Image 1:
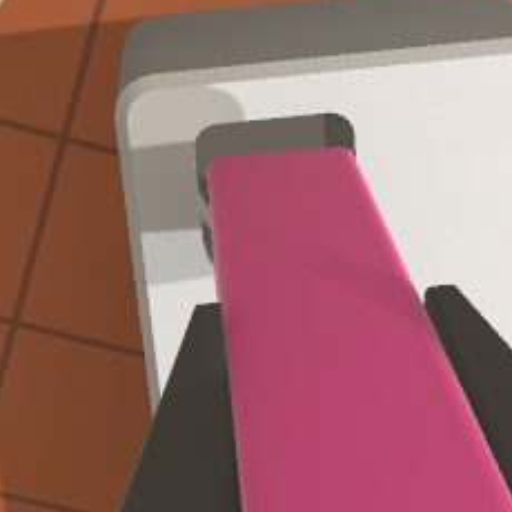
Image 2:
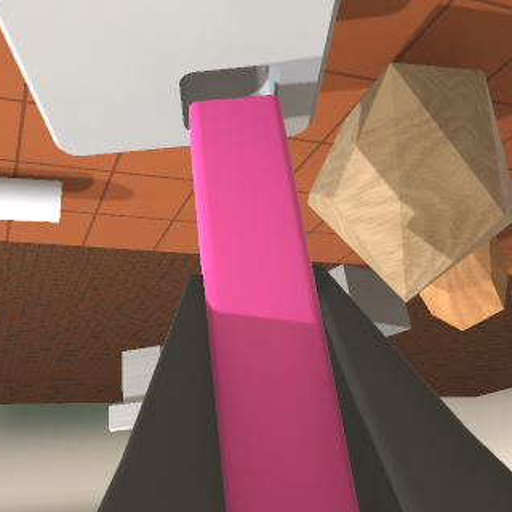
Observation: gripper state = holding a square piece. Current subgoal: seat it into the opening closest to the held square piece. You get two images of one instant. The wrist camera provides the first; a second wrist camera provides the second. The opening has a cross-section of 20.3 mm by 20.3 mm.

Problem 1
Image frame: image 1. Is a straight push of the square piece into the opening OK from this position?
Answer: Yes. It's lined up and straight, so push it straight in.
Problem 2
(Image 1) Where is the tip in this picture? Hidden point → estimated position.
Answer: x=283, y=217
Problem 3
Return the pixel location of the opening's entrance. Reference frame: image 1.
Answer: x=278, y=193
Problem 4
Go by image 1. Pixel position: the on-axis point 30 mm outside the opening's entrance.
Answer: x=306, y=301
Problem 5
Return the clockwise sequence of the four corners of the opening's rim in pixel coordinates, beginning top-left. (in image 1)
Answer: x=191, y=126, x=353, y=110, x=361, y=258, x=206, y=273
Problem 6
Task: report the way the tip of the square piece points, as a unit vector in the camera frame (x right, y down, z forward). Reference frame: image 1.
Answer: [-0.01, -0.35, 0.94]
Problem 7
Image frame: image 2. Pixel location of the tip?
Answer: x=232, y=123
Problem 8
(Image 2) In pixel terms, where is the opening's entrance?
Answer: x=229, y=100
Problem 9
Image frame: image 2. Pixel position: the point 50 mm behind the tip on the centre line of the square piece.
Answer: x=266, y=371
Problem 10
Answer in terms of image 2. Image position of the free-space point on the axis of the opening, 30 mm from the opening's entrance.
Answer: x=246, y=229
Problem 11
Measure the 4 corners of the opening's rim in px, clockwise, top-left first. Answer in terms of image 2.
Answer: x=178, y=73, x=281, y=63, x=273, y=124, x=184, y=133
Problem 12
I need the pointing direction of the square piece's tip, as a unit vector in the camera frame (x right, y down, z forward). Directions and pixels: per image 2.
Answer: [-0.06, -0.87, 0.50]
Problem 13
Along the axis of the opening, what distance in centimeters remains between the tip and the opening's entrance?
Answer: 0.63 cm
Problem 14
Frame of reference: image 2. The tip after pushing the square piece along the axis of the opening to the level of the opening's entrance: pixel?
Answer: x=229, y=99
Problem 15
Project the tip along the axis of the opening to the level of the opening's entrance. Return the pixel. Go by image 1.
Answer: x=278, y=198
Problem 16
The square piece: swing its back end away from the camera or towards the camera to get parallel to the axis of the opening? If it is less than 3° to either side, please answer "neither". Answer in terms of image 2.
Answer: neither
